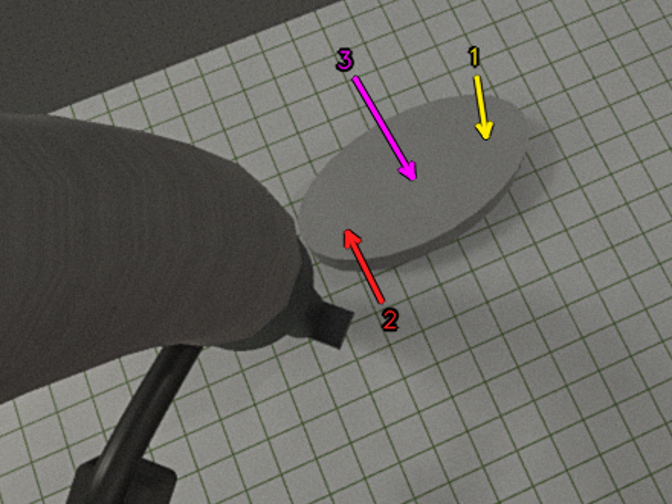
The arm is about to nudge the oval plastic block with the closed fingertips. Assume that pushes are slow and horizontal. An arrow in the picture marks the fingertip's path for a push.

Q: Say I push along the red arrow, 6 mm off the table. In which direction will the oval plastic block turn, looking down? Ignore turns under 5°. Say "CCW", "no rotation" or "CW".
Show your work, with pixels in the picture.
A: The push goes from [381, 301] to [347, 232].
In the picture, it goes mostly up.
The center of mass is at [415, 183]. Projected to the push's height, it's at [416, 188].
The push's line passes left of the center of mass.
Pushing up, left of the center of mass, turns it clockwise.
Answer: CW
